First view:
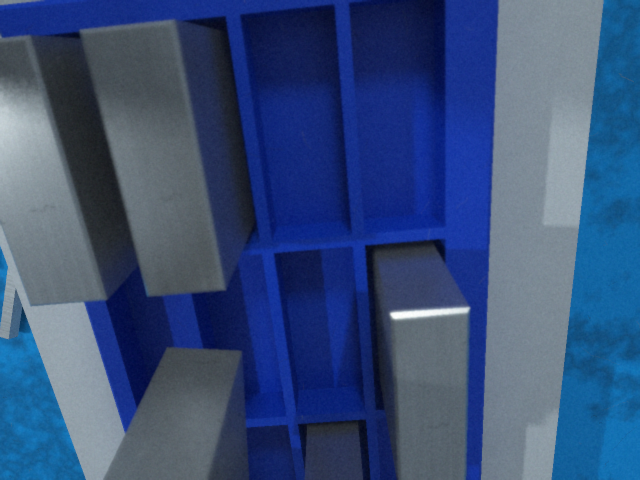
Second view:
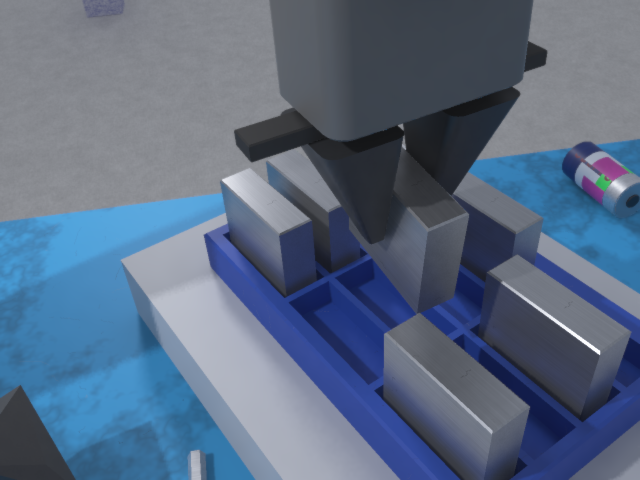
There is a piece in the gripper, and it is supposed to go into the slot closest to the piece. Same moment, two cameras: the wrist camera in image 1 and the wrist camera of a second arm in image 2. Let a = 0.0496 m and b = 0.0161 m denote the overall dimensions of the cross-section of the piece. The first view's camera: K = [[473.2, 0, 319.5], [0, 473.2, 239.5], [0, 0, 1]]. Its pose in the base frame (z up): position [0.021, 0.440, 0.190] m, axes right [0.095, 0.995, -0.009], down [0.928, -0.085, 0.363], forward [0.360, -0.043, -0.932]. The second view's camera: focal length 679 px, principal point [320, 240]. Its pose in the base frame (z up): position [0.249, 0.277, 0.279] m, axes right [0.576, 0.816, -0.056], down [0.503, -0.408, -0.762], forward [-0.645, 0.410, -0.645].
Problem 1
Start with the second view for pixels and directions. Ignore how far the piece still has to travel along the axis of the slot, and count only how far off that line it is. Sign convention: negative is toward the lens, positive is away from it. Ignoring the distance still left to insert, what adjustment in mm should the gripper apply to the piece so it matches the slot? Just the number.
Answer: 5.4
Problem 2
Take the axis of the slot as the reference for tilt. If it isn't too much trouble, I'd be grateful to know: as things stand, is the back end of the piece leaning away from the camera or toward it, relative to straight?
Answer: Toward
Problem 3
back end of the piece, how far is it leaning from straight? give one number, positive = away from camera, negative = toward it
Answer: -6°
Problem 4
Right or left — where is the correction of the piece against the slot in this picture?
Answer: Left
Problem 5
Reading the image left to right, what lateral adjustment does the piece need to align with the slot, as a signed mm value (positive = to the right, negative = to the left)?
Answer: -1.7 mm
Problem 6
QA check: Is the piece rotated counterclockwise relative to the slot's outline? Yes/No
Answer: No
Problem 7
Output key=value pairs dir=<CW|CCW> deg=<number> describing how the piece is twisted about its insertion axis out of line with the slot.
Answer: dir=CW deg=7
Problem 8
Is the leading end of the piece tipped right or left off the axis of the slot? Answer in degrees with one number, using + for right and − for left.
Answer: -2
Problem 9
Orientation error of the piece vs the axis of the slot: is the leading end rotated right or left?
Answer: Left
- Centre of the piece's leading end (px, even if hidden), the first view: [213, 427]
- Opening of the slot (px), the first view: [238, 343]
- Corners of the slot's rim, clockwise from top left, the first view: [183, 260], [261, 254], [286, 416], [218, 421]
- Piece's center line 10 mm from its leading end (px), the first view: [202, 464]
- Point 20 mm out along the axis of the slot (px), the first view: [225, 389]
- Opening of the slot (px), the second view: [393, 302]
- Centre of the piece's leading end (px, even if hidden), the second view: [398, 262]
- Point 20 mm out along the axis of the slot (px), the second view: [394, 267]
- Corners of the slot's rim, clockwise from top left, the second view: [334, 277], [372, 257], [457, 328], [417, 353]
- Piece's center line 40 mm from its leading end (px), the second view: [405, 185]
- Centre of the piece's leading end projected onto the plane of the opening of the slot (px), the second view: [397, 311]
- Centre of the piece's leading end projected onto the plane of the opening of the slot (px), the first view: [233, 359]
